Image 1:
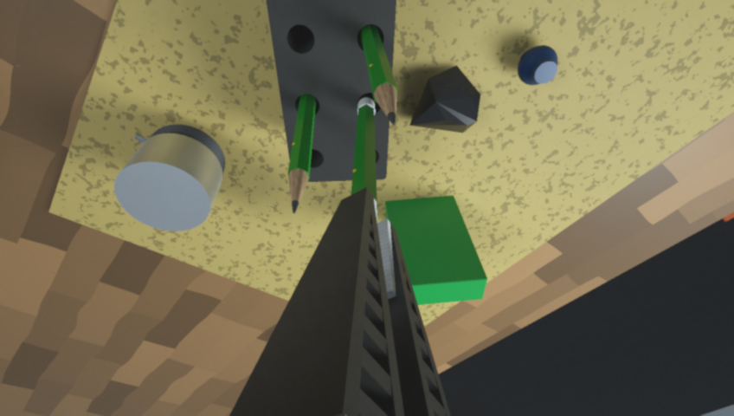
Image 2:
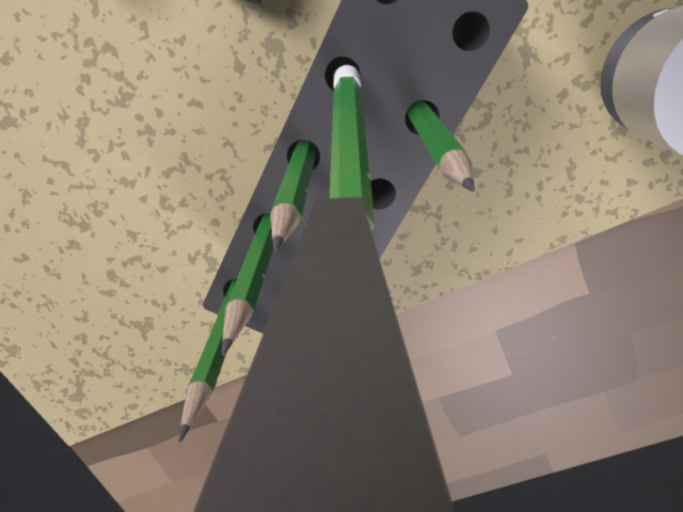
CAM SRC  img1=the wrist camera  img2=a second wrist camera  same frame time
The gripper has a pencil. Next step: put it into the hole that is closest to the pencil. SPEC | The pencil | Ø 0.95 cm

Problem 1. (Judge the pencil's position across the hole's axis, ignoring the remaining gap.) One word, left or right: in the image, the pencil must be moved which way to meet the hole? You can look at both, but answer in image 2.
left
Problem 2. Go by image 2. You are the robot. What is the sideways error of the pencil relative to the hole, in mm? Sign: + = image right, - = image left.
+1.7 mm
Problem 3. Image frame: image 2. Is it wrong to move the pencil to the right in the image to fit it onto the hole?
Yes
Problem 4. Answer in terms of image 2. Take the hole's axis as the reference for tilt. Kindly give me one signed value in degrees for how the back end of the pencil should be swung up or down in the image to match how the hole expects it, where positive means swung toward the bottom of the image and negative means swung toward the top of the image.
-9°
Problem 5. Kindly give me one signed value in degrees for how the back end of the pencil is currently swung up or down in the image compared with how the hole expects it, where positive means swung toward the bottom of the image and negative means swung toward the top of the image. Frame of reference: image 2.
+9°
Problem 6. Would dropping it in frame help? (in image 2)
No
